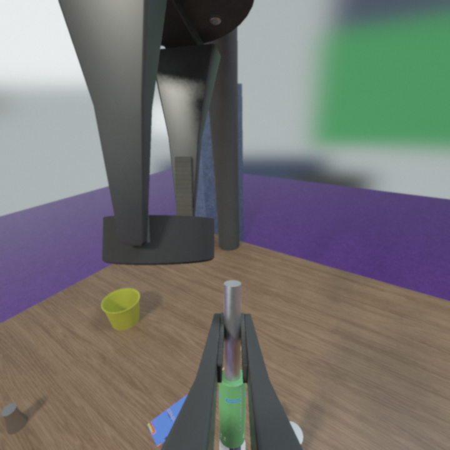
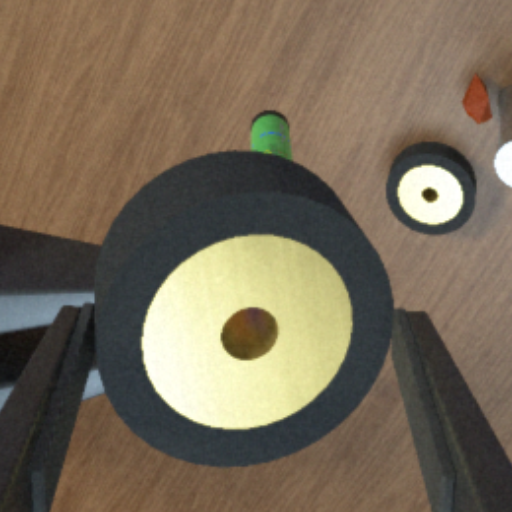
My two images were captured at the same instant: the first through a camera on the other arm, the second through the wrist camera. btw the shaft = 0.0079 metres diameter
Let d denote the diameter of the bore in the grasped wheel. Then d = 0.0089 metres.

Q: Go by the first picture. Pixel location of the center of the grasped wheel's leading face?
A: x=160, y=259
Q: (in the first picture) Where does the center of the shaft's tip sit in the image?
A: x=232, y=283
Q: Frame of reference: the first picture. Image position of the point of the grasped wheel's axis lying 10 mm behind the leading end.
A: x=161, y=236
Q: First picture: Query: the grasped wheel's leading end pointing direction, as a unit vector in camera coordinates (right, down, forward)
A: [0.00, 1.00, -0.06]
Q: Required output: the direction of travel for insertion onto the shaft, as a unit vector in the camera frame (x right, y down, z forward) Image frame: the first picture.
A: [0.00, 0.99, 0.14]
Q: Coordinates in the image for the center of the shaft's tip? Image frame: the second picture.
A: x=285, y=375
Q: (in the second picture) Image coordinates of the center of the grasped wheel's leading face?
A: x=229, y=275
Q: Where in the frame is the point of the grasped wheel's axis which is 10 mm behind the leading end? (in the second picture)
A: x=240, y=307
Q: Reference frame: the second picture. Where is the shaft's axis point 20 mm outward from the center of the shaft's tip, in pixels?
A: x=290, y=454
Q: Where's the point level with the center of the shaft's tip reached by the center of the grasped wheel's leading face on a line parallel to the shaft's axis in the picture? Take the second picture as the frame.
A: x=231, y=237
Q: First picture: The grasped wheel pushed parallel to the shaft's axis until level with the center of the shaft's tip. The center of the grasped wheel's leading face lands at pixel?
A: x=161, y=288
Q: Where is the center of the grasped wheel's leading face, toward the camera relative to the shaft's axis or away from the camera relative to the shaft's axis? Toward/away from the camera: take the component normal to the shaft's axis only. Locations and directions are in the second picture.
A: toward
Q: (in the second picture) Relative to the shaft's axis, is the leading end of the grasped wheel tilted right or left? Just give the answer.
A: left
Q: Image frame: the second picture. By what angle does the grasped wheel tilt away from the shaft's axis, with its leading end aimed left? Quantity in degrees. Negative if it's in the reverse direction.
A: 11.3
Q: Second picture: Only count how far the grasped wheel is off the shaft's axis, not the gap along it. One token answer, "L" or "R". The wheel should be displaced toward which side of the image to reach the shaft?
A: R
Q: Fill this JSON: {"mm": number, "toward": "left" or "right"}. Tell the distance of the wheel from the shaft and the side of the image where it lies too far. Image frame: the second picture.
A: {"mm": 9.8, "toward": "left"}
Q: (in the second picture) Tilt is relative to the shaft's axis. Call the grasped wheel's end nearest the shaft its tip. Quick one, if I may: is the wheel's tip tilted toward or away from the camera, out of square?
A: Away
